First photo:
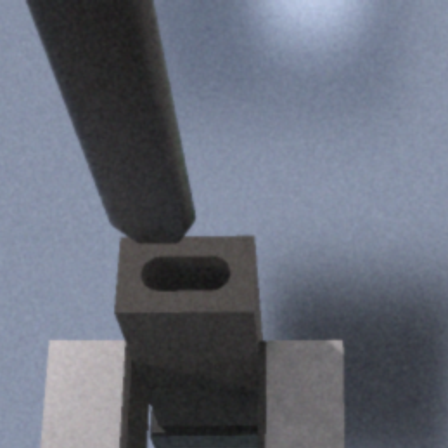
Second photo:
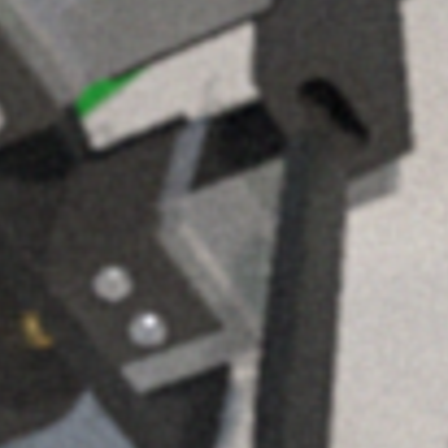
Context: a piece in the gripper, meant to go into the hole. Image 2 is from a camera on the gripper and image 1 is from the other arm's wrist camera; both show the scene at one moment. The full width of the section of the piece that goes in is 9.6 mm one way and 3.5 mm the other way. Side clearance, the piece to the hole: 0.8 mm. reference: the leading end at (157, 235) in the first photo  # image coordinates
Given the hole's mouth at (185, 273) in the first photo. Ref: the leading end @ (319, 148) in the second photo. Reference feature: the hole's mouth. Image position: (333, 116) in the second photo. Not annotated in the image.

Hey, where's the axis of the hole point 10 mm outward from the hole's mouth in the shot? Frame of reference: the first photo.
(175, 224)
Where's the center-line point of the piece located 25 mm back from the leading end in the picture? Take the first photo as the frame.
(113, 83)
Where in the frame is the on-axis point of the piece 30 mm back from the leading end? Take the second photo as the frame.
(299, 353)
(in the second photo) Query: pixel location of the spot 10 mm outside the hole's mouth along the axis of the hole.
(333, 170)
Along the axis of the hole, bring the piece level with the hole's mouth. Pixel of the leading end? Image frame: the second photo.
(319, 103)
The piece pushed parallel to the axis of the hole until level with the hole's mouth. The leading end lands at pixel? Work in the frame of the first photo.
(168, 276)
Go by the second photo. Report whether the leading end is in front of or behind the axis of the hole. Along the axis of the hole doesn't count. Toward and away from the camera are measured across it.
in front
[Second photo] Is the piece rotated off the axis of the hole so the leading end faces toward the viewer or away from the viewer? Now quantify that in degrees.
toward, 2.4°
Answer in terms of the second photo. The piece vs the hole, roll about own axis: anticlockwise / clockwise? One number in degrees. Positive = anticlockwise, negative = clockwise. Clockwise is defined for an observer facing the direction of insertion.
-1.4
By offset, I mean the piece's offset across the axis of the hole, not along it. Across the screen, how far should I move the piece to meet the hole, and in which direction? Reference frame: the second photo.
1.5 mm to the right
